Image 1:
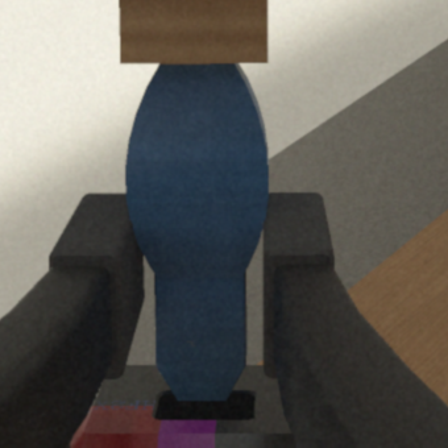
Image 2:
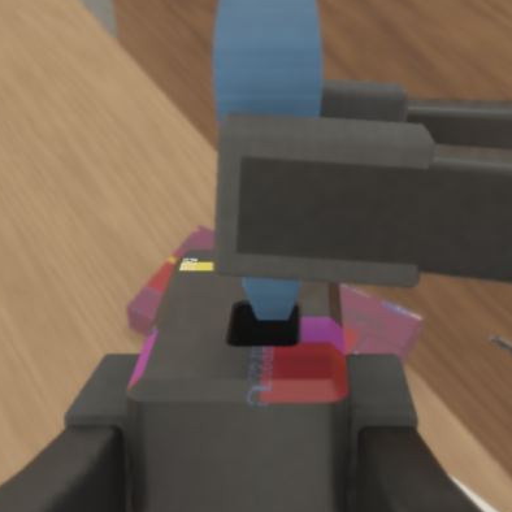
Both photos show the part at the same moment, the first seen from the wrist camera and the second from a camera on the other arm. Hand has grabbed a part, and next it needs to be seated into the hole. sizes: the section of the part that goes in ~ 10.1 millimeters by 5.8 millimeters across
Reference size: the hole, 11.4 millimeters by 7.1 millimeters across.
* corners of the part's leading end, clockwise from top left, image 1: (179, 388), (227, 387), (226, 400), (177, 400)
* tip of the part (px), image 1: (202, 394)
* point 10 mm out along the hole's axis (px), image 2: (263, 233)
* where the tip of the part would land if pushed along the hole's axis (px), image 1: (203, 408)

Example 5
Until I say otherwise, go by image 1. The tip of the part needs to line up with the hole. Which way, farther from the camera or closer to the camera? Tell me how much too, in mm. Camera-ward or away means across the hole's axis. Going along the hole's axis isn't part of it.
1 mm farther

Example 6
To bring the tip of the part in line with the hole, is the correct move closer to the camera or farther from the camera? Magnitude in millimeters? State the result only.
1 mm farther
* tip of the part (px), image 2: (273, 308)
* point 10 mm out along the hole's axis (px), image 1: (205, 321)
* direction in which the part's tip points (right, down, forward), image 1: [0.00, 0.99, 0.12]
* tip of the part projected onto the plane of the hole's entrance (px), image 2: (273, 323)

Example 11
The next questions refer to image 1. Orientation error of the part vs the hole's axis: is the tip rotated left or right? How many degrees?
0°
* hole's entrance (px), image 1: (206, 404)
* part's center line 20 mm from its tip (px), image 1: (200, 224)

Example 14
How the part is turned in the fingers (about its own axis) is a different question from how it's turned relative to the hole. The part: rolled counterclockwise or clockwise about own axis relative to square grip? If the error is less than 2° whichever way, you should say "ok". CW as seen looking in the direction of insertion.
ok
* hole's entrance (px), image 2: (265, 322)

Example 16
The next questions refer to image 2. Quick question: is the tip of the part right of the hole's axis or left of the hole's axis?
right
